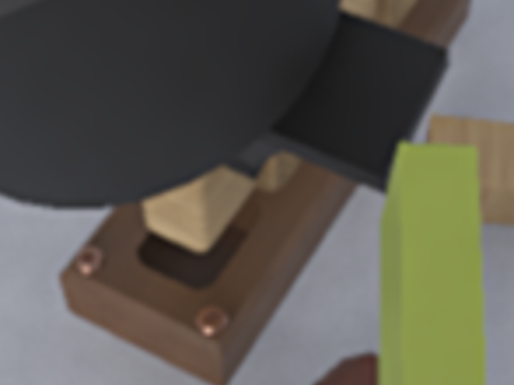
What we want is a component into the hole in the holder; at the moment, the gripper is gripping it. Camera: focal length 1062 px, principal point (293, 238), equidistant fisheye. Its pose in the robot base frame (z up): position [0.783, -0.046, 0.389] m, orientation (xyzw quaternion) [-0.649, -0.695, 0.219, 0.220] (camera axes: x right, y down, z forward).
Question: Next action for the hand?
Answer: It's lined up and straight, so guide it straight in.
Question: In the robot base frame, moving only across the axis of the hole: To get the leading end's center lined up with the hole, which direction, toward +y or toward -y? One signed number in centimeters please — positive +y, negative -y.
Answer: -0.1
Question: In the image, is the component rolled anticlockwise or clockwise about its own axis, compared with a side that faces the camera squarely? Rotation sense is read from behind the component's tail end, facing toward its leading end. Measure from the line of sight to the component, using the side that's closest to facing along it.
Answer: Clockwise
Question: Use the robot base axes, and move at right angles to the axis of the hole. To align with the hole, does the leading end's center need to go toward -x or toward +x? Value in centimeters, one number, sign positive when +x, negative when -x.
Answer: 0.1
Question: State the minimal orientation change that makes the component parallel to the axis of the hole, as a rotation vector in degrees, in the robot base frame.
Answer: [0, 0, 0]
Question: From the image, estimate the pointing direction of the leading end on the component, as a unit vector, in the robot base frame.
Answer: [0.00, 0.00, -1.00]
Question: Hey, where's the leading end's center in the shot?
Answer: (201, 202)
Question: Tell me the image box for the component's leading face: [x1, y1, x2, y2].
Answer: [142, 153, 259, 254]
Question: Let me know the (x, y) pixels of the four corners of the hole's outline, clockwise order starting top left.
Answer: (193, 174), (268, 207), (205, 296), (128, 258)
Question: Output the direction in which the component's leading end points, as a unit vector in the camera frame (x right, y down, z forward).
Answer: [-0.02, 0.59, 0.81]
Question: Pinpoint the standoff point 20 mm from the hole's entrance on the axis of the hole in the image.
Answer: (194, 176)
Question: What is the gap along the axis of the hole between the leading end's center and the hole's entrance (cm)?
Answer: 1.0
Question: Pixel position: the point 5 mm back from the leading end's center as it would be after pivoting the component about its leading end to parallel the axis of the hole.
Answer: (200, 188)
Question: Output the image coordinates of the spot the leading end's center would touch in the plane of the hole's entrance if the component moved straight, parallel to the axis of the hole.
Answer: (203, 228)
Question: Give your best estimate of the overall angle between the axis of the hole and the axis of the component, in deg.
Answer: 0
